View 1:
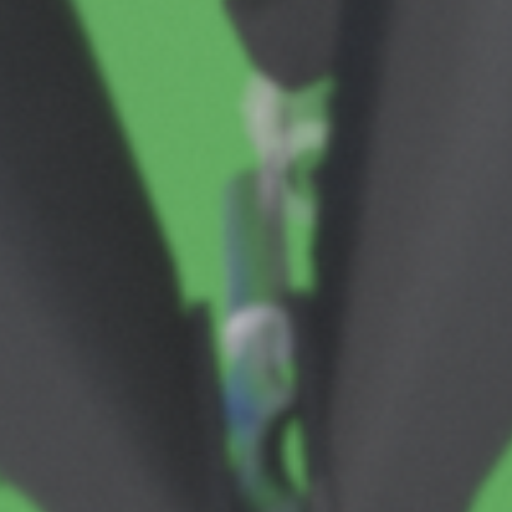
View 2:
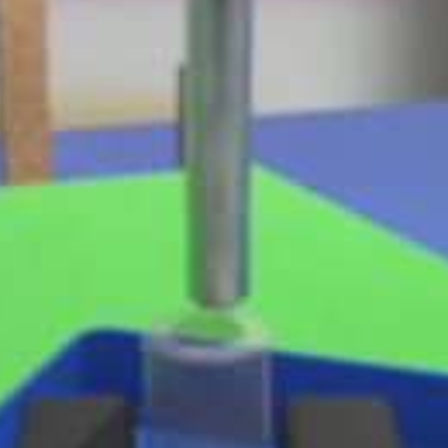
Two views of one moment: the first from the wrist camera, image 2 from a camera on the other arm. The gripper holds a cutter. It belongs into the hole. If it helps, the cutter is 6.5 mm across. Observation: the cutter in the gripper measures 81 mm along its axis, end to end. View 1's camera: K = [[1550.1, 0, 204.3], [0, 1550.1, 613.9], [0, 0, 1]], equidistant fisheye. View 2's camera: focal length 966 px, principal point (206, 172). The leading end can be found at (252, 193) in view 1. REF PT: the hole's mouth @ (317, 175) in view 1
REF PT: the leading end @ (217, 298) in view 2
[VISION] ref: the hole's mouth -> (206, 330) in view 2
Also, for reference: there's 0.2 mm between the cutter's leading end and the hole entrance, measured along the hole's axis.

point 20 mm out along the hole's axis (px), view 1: (329, 248)
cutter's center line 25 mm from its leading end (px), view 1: (258, 289)
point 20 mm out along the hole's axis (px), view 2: (206, 126)
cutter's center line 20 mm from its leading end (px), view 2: (218, 107)
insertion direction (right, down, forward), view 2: [0.00, 0.96, 0.27]
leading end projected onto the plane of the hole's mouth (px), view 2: (217, 300)
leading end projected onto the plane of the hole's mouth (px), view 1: (252, 192)
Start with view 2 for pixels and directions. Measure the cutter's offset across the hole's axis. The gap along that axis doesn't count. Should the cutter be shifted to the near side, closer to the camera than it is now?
Yes
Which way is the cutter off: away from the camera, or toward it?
away
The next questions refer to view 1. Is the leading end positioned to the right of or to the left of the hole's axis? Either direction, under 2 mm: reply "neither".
left
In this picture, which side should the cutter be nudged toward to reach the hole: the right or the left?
It should be nudged toward the right.
